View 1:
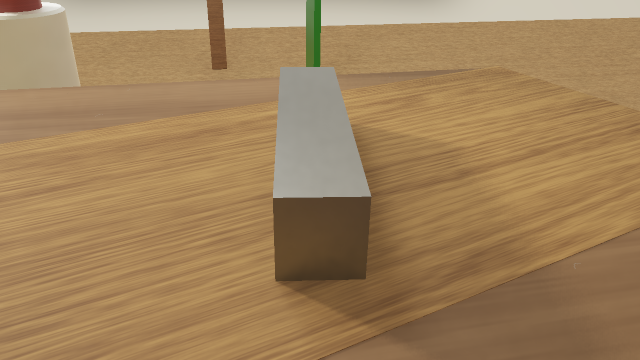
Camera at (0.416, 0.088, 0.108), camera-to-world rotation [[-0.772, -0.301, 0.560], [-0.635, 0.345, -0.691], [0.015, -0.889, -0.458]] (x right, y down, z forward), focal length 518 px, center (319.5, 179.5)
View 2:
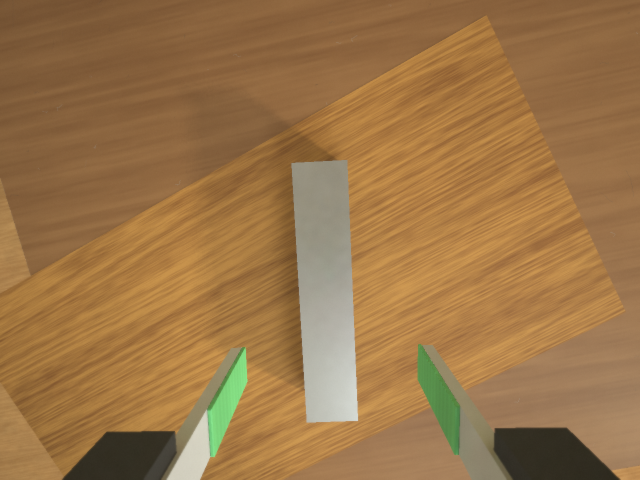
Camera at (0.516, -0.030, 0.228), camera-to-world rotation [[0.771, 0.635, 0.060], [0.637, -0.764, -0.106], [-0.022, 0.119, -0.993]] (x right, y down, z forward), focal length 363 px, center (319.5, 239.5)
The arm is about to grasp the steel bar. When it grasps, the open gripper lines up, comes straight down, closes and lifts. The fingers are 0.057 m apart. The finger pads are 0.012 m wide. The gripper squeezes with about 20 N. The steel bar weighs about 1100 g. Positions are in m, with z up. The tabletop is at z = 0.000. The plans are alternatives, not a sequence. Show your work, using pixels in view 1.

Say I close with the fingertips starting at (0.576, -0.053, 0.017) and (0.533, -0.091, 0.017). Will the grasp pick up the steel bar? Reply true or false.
Open fingertips: (239, 143) and (368, 143)
Their height above the table: 0.017 m
Way in: clear.
The fingers overlap it by 0.015 m from their tips.
Width at the pads: 0.029 m
Once gripped, the pads press on it head-on.
Weight: about 1100 g
Center of mass: (312, 146), 0.001 m horizontally from the middle of where it's gripped
The pads can hold that.
Answer: true

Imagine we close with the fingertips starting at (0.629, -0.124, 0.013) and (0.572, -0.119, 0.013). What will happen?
Open fingertips: (267, 91) and (337, 115)
Their height above the table: 0.013 m
Way in: a finger hits the steel bar at (337, 82).
Answer: A finger hits the steel bar on the way in.

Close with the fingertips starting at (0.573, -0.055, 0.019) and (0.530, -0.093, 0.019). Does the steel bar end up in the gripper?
Open fingertips: (247, 137) and (376, 138)
Their height above the table: 0.019 m
Way in: clear.
The fingers overlap it by 0.012 m from their tips.
Width at the pads: 0.029 m
Once gripped, the pads press on it head-on.
Weight: about 1100 g
Center of mass: (312, 146), 0.001 m horizontally from the middle of where it's gripped
The pads can hold that.
Answer: Yes.

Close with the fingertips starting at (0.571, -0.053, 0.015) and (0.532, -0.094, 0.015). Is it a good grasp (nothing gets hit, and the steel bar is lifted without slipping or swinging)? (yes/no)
Open fingertips: (246, 149) and (374, 145)
Their height above the table: 0.015 m
Way in: clear.
The fingers overlap it by 0.016 m from their tips.
Width at the pads: 0.030 m
Once gripped, the pads press on it head-on.
Weight: about 1100 g
Center of mass: (312, 146), 0.001 m horizontally from the middle of where it's gripped
The pads can hold that.
Answer: yes

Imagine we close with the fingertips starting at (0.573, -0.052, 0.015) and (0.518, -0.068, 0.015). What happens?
Open fingertips: (242, 150) and (366, 175)
Their height above the table: 0.015 m
Way in: clear.
The fingers overlap it by 0.017 m from their tips.
Width at the pads: 0.037 m
Once gripped, the pads press on it about 25° from head-on.
Weight: about 1100 g
Center of mass: (312, 146), 0.017 m horizontally from the middle of where it's gripped
That's more twist than the pads can resist.
Answer: It swings in the fingers, since they grip too far from its center of mass.
